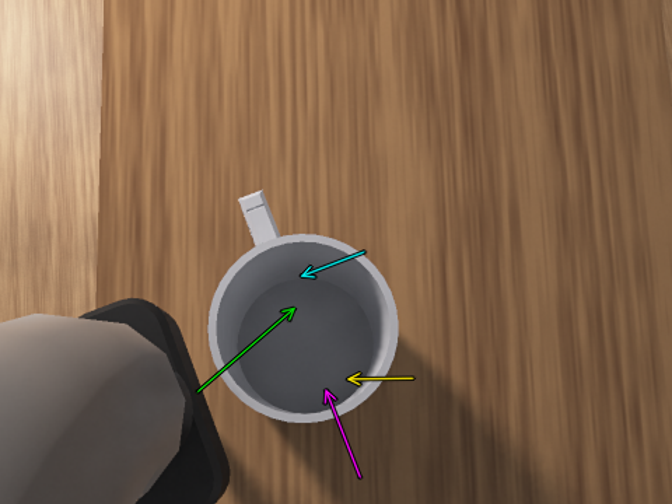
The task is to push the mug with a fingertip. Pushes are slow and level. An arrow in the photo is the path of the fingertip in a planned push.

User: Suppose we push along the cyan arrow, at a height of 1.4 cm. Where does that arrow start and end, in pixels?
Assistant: From (364, 252) to (302, 275)

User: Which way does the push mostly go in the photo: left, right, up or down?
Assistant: left

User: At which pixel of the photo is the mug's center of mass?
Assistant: (300, 328)

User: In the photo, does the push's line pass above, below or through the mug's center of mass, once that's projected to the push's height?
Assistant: Above it

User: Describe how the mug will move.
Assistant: It slides, and turns counterclockwise by about 20° (seen from above).
